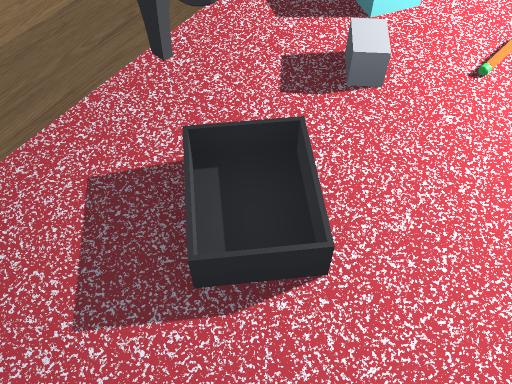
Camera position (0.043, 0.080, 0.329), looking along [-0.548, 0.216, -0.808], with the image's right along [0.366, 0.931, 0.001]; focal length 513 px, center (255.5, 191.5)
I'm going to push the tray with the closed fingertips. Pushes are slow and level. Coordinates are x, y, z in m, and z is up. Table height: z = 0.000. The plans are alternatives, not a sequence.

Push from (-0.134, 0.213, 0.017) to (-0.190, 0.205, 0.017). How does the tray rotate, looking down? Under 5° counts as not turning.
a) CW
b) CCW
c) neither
b

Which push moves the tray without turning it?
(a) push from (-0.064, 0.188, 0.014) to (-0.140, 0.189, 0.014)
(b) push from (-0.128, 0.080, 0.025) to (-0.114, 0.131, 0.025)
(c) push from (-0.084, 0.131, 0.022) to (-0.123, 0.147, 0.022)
(c)

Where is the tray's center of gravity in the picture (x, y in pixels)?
(252, 201)

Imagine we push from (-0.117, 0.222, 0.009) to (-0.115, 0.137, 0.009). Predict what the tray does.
It slides, and turns clockwise by about 40° (seen from above).

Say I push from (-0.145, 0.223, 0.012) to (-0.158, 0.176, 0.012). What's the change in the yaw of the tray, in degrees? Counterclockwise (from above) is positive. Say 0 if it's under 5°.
0

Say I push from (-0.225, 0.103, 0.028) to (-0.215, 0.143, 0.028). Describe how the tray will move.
It slides, and turns clockwise by about 15° (seen from above).

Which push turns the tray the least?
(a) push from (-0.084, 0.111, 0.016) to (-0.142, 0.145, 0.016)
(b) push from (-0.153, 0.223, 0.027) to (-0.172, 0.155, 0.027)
(a)

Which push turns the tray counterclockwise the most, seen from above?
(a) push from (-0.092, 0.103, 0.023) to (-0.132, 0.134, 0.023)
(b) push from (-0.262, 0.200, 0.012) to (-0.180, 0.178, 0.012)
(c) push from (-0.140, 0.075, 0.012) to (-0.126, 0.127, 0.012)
(c)

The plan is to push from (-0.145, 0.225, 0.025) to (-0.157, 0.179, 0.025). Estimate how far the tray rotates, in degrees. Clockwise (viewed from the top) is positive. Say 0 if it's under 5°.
0
